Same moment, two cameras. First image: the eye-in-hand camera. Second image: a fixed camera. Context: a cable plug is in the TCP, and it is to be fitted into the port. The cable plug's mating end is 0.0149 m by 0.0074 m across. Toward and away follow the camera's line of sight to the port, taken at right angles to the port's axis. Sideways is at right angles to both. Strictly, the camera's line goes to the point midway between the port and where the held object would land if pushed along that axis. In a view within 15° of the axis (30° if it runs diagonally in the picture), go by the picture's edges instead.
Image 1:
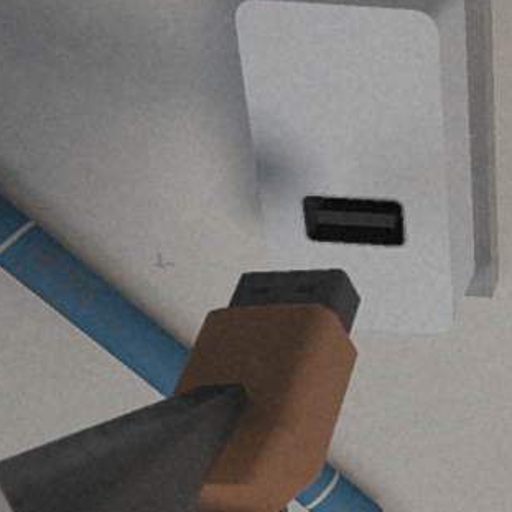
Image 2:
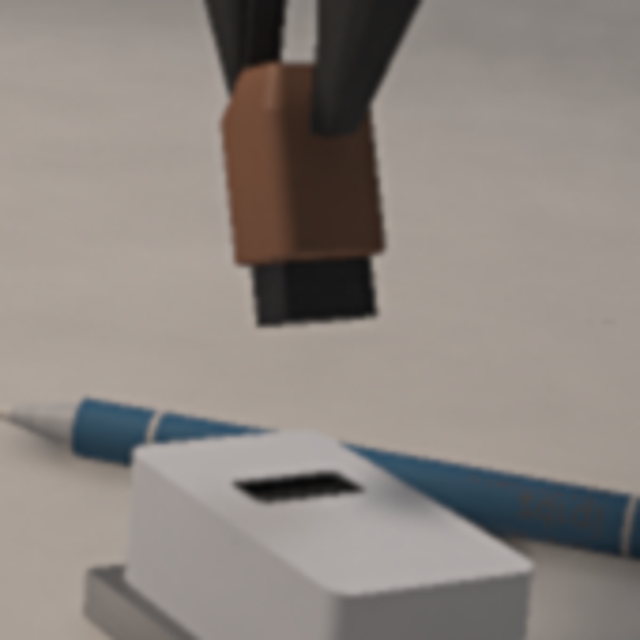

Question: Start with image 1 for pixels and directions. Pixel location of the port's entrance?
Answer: (354, 221)

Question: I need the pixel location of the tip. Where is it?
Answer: (302, 286)

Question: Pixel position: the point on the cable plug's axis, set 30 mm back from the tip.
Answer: (228, 482)

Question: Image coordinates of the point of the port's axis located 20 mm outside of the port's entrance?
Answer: (310, 284)

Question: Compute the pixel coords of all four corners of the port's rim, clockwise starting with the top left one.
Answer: (301, 194), (401, 201), (405, 246), (307, 240)

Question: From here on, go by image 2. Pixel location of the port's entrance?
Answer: (298, 487)

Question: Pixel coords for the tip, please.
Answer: (317, 322)

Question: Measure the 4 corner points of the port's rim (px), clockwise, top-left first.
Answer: (230, 482), (334, 471), (366, 491), (261, 503)

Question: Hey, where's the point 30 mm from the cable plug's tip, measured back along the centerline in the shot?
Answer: (293, 86)

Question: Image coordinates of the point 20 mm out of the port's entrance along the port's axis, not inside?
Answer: (311, 336)

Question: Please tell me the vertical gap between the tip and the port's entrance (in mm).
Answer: 22 mm

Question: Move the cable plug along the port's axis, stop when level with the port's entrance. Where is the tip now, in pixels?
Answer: (303, 488)

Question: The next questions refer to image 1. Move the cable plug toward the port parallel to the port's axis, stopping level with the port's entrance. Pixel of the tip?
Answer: (351, 216)

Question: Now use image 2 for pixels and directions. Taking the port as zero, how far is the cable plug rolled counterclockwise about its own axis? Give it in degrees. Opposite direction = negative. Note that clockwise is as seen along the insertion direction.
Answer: 9

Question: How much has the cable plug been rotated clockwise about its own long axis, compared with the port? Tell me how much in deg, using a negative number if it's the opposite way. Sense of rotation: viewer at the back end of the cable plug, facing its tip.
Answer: -9

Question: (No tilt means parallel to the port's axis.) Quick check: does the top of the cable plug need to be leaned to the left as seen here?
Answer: No.

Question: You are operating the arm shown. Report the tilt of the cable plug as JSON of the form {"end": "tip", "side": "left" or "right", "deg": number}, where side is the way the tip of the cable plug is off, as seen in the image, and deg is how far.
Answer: {"end": "tip", "side": "right", "deg": 11}

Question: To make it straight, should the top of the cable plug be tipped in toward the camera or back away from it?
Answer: It should be tipped 18 degrees in toward the camera.

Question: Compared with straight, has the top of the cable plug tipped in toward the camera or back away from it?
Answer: It has tipped 18 degrees back away from the camera.

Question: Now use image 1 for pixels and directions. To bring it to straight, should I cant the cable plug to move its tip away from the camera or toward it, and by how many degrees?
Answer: Tip away from the camera, 17°
